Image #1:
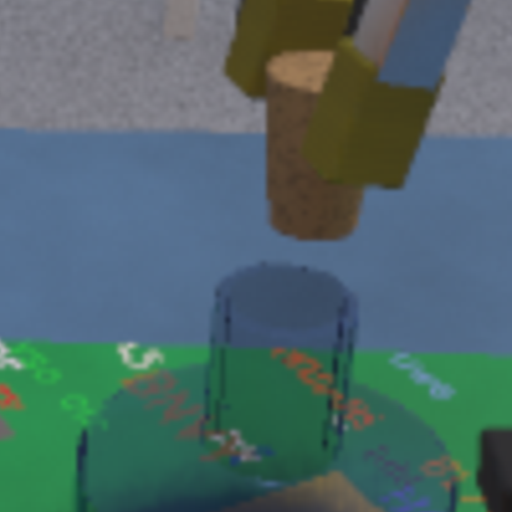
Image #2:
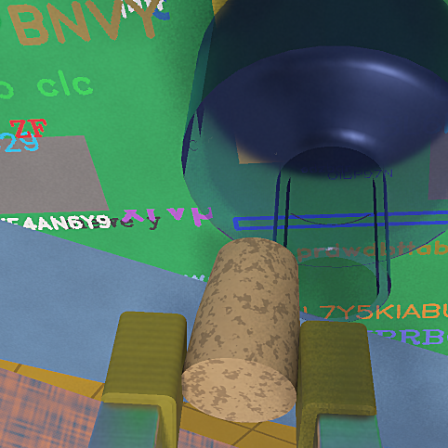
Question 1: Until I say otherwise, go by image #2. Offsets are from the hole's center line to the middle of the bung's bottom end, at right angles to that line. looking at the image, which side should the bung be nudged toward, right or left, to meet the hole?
right

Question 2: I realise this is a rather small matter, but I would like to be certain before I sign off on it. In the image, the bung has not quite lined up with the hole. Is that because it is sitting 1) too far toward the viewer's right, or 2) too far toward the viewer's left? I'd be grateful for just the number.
2

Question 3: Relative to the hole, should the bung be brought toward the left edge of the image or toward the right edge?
It should be brought toward the right edge.

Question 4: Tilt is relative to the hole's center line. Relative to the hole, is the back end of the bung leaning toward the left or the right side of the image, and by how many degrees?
Toward the left side, 3.1 degrees

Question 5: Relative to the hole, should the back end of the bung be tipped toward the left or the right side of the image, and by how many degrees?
Toward the right side, 3.1 degrees

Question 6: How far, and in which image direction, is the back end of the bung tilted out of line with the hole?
3.1° to the left

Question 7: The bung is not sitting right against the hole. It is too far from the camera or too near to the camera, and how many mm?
Too near to the camera, by 11.4 mm.
